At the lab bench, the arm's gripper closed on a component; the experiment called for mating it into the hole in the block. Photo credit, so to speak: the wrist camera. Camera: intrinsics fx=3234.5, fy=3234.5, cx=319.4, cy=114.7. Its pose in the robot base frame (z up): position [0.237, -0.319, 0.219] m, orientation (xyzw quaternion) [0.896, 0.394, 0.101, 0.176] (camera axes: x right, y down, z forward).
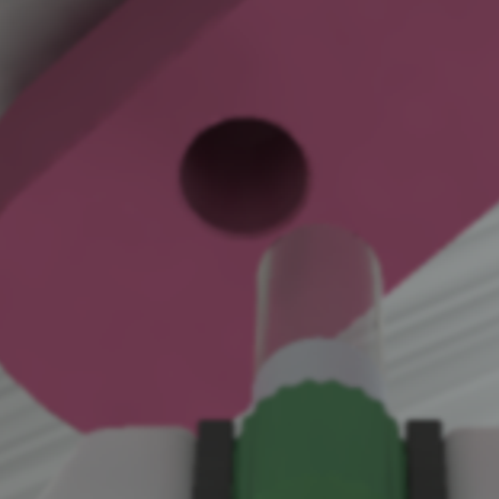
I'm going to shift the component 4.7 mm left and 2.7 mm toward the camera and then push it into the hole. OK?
No. Tilt the component's back end 2 degrees right, pivoting on its tip. Then make that move, and slide it straight in.

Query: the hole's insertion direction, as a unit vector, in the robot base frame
[0.00, 0.00, -1.00]

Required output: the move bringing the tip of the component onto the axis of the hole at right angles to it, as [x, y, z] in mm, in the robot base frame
[-5.0, -2.0, 0.0]

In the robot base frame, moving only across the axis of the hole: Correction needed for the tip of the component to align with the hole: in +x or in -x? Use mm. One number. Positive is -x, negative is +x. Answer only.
5.0

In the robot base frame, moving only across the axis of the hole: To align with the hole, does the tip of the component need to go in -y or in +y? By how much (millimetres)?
2.0 mm -y

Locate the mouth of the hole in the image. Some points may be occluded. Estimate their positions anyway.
(243, 177)

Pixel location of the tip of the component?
(319, 274)

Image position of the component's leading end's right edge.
(375, 271)

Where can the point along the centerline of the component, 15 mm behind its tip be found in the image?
(319, 379)

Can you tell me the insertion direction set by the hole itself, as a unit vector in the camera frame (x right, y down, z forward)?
[-0.04, -0.40, 0.92]

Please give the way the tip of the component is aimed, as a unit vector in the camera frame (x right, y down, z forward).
[0.00, -0.40, 0.92]

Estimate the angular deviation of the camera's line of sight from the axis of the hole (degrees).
24

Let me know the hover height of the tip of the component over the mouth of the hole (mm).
10.7

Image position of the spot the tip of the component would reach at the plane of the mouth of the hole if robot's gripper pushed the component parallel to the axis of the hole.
(313, 207)

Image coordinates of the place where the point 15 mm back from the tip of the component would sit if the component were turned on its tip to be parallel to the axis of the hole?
(329, 378)

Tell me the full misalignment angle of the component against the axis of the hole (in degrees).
2
